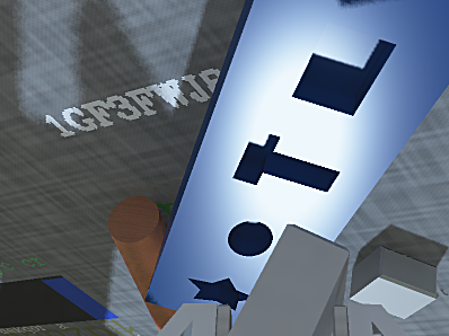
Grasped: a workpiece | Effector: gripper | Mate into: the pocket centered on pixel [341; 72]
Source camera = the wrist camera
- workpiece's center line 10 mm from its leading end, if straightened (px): (309, 328)
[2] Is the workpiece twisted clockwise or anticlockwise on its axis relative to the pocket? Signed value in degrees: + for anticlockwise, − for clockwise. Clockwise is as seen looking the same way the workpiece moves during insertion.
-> 16
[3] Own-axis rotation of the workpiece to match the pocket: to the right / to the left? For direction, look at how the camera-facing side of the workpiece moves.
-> right
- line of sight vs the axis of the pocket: 50 degrees
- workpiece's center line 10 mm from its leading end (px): (290, 322)
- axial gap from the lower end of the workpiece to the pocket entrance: 27.5 mm
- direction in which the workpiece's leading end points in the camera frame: [0.45, -0.63, 0.63]
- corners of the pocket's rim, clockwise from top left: (327, 22), (396, 44), (353, 116), (291, 96)
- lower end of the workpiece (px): (318, 263)
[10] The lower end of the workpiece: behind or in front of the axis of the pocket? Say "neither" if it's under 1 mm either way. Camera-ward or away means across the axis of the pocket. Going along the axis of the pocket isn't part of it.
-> behind
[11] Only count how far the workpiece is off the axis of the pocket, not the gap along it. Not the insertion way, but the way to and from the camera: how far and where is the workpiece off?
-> 13.5 mm too far from the camera
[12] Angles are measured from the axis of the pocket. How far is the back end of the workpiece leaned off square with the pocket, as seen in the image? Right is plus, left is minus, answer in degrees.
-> -17°
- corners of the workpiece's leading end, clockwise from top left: (294, 224), (346, 247), (340, 299), (293, 277)
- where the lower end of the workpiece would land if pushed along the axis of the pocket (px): (338, 121)
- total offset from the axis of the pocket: 13.5 mm
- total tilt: 17 degrees
